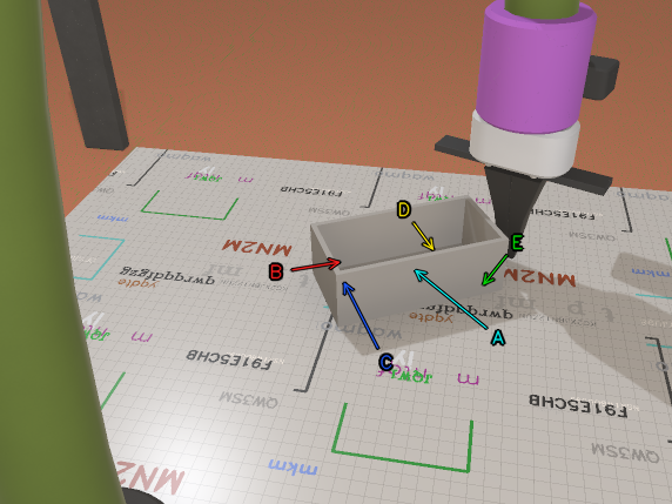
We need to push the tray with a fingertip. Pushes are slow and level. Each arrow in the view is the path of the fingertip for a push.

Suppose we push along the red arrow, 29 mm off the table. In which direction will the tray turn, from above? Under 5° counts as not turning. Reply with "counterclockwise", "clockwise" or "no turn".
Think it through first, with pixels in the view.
The push goes from (292, 269) to (338, 262).
In the view, it goes mostly right.
The center of mass is at (406, 262). Projected to the push's height, it's at (406, 251).
The push's line passes through the center of mass.
Pushing right, through the center of mass, slides it with almost no turn.
Answer: no turn
